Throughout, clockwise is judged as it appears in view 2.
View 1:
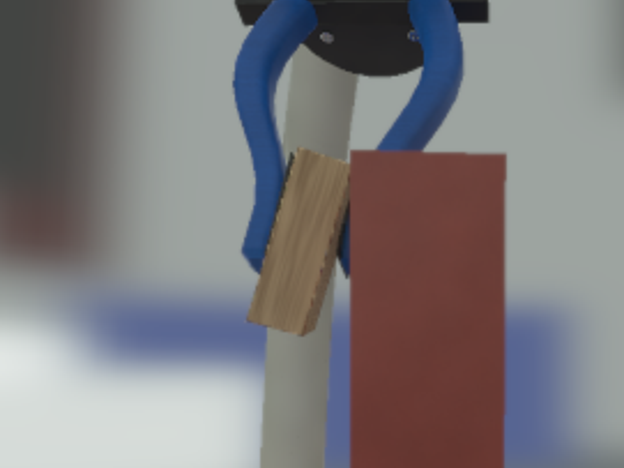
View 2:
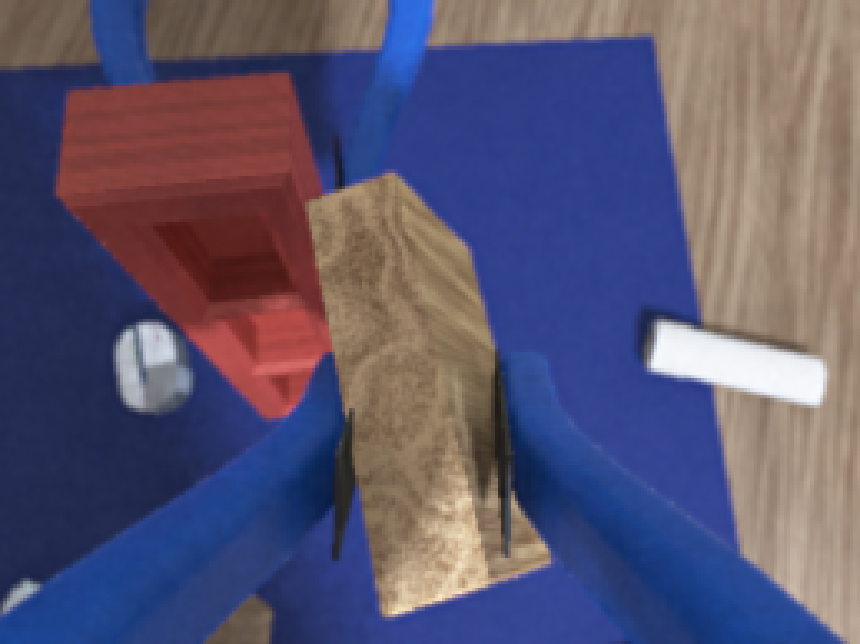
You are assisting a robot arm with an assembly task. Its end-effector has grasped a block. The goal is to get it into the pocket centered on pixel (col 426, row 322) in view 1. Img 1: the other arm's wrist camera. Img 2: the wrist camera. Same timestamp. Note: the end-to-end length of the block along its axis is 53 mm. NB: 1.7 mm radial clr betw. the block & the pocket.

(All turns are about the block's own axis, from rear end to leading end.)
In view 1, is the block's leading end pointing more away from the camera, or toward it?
Toward
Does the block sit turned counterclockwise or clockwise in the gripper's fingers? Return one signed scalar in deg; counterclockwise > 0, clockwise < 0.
+16
